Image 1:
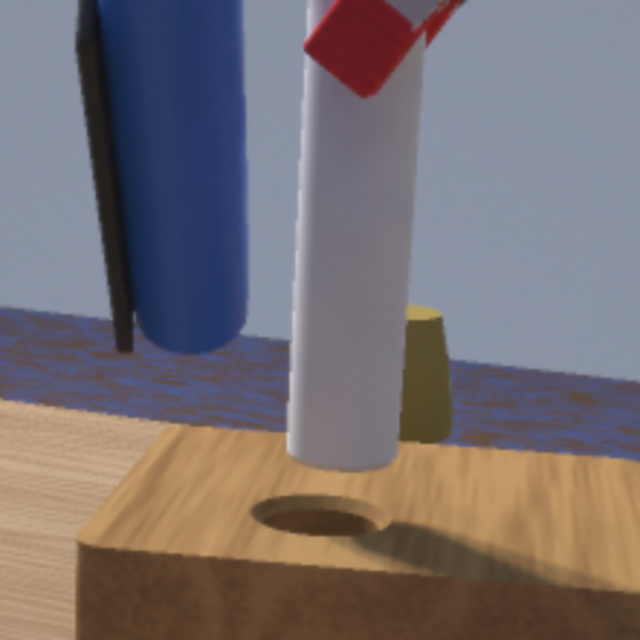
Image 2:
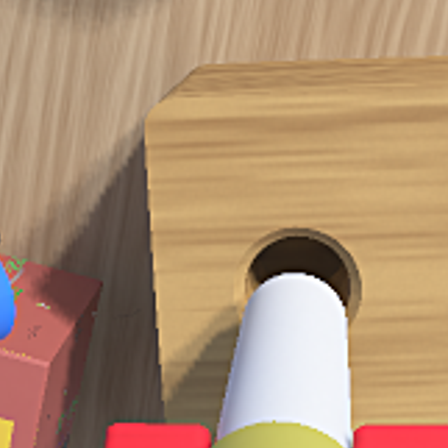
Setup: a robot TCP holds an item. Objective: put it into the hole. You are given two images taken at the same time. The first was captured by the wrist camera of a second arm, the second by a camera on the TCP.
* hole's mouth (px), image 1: (321, 514)
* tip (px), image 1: (341, 458)
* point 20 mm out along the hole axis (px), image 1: (328, 367)
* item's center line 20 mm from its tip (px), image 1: (350, 308)
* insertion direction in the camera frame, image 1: [-0.04, 0.96, 0.28]
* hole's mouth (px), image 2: (297, 290)
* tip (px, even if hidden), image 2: (294, 321)
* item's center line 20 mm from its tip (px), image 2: (290, 368)
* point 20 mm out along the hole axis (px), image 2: (293, 331)
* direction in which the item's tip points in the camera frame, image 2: [0.00, -0.25, 0.97]
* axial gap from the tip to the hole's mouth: 8.0 mm
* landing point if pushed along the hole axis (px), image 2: (295, 305)
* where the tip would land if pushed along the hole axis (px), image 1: (338, 516)

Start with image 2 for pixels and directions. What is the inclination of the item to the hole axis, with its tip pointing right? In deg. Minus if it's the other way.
0

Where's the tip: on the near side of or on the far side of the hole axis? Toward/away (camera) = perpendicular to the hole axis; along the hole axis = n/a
far side

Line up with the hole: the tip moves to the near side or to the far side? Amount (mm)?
2.4 mm to the near side
